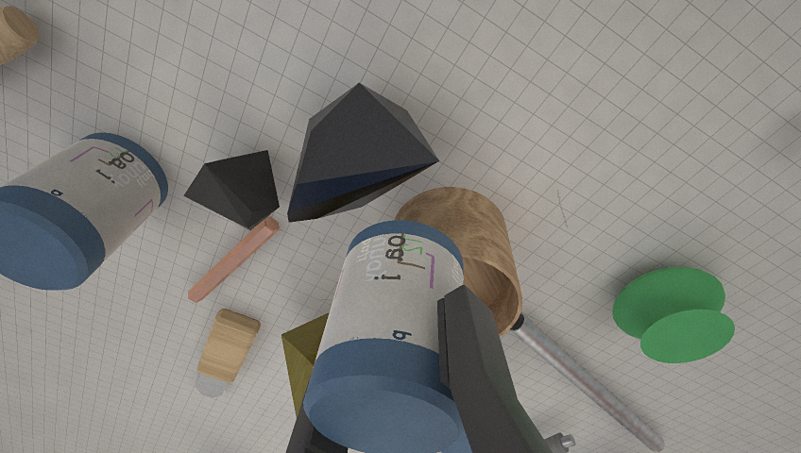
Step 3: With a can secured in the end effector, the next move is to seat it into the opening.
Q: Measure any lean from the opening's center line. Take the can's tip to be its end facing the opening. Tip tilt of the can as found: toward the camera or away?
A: As found, the tip is tilted 4° toward the camera.
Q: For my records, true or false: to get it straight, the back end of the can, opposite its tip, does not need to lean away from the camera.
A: True
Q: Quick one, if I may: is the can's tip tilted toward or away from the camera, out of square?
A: Toward
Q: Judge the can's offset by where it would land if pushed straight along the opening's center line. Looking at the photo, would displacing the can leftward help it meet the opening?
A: No
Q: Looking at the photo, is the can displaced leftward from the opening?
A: Yes
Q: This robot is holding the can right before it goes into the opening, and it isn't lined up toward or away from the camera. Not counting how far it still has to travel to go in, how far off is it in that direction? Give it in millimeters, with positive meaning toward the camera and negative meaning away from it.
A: +22.9 mm
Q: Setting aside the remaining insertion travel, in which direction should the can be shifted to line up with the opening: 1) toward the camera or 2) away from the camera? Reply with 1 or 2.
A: 2
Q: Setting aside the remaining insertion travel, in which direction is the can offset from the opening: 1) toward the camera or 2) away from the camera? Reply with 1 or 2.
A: 1
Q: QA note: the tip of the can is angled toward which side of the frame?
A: Right
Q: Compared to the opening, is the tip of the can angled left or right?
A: Right.
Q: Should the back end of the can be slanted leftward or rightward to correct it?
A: It should be slanted rightward.
